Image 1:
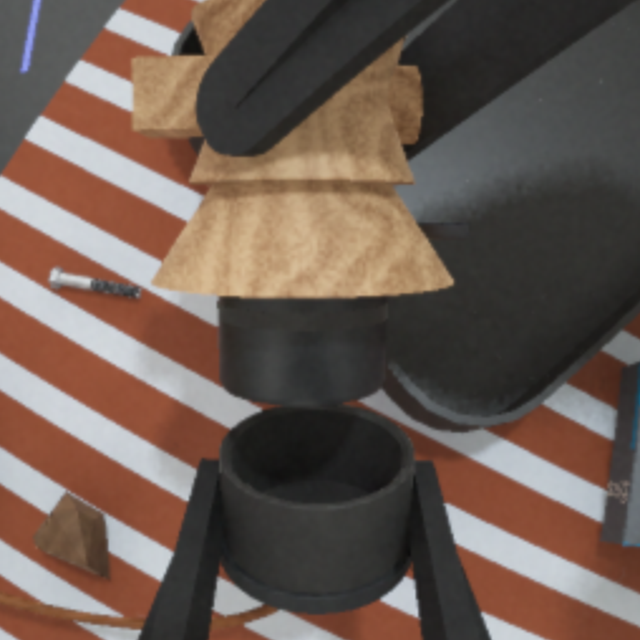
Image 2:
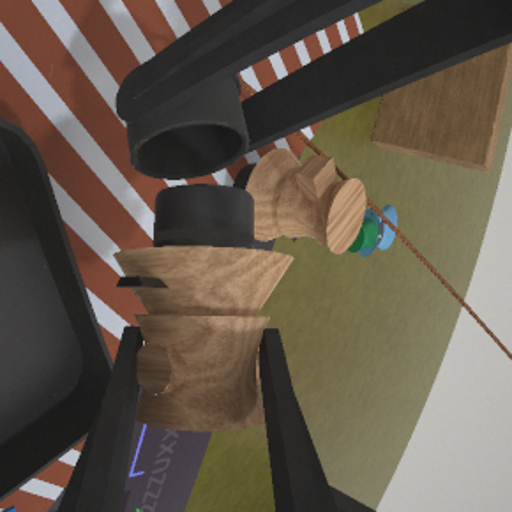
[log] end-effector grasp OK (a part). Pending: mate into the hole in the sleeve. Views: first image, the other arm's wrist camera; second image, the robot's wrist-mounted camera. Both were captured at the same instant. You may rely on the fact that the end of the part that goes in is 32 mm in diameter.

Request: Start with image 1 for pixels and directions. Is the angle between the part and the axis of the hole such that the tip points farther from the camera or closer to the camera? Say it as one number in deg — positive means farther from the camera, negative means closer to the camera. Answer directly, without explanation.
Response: -14
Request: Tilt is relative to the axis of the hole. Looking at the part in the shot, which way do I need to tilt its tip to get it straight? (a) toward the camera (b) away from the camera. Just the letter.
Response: b
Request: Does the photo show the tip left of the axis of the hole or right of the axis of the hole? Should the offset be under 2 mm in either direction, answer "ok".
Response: Left
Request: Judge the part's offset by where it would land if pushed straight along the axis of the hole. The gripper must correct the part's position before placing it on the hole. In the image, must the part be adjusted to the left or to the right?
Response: To the right
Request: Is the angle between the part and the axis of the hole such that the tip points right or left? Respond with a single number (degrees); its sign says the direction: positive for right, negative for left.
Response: 0
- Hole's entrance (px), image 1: (317, 448)
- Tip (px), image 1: (302, 384)
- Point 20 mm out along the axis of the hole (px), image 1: (317, 359)
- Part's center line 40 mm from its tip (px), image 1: (302, 174)
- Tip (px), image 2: (204, 196)
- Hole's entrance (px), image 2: (190, 153)
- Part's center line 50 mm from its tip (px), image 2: (201, 353)
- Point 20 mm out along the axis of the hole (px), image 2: (200, 209)
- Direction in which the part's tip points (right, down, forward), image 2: [0.02, -0.98, 0.17]
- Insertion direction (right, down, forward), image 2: [-0.17, -0.93, 0.32]
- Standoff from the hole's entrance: 0.0149 m
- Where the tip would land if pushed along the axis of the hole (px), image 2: (197, 155)
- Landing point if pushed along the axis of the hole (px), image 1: (302, 449)
